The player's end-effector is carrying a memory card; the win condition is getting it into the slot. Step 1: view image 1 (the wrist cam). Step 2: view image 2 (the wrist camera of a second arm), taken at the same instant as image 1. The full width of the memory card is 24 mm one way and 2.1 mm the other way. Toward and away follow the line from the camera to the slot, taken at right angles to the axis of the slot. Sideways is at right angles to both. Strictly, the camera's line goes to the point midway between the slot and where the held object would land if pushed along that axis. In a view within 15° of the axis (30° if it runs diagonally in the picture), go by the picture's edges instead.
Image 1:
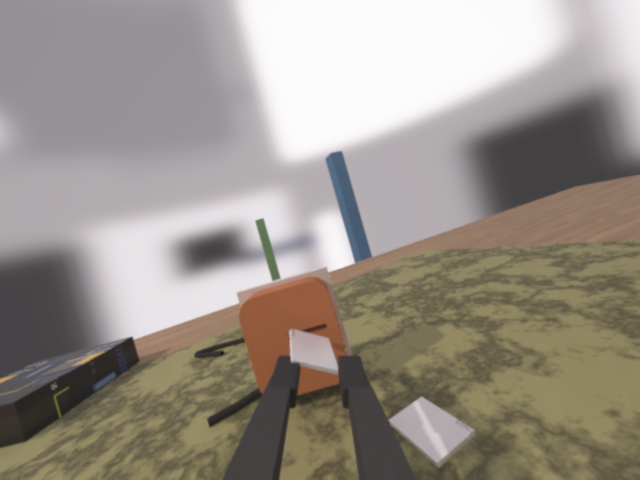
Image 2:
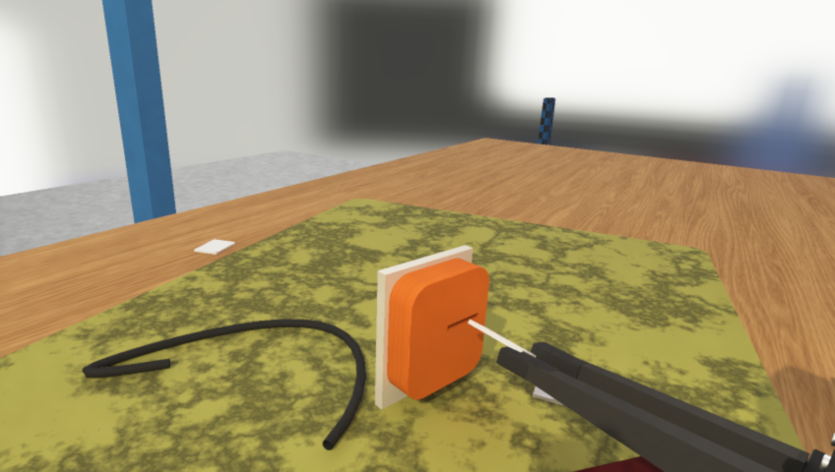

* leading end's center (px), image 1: [309, 334]
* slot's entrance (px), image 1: [307, 331]
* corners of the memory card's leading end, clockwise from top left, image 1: [290, 328], [328, 338], [327, 341], [289, 331]
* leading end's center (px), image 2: [477, 325]
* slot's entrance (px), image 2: [463, 321]
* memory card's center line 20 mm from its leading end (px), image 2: [508, 343]
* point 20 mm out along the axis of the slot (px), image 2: [491, 336]
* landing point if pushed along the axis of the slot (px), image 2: [465, 319]
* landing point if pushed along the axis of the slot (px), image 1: [309, 329]
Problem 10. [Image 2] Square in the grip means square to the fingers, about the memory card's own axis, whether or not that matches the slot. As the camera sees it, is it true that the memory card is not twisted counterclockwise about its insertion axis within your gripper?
Yes
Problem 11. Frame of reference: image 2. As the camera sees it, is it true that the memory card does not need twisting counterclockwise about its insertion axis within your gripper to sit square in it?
No
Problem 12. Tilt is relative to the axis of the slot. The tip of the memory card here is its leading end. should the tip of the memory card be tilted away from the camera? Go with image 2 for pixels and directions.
yes
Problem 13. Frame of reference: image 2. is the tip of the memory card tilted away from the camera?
no
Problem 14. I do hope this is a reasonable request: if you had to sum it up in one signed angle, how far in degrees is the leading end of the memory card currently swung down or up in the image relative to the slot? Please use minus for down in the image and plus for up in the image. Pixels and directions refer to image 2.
+2°
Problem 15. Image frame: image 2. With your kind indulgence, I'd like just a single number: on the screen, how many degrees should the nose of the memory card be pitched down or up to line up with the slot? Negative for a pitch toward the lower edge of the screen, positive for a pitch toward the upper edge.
-2°
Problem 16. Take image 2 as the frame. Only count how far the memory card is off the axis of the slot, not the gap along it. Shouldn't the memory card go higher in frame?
No
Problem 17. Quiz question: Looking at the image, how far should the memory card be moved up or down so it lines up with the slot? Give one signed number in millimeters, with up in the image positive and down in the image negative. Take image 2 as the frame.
-1.7 mm
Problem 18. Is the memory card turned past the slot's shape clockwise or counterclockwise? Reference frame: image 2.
clockwise
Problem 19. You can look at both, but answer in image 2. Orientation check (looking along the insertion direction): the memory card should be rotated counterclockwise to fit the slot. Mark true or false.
True
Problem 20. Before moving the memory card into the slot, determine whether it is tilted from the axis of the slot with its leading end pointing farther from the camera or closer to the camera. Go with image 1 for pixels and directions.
closer
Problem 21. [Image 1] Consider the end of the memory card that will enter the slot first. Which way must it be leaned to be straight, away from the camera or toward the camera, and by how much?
Away from the camera, 4°
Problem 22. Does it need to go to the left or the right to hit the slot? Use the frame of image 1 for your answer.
left
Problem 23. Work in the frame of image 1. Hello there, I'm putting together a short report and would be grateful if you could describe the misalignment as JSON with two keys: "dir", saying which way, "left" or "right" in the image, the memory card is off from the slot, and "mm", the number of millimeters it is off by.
{"dir": "right", "mm": 1.3}
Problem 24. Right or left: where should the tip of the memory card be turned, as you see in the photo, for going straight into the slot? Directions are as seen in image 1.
right
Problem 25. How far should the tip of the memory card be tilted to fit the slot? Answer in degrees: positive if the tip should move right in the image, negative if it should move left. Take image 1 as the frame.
+8°
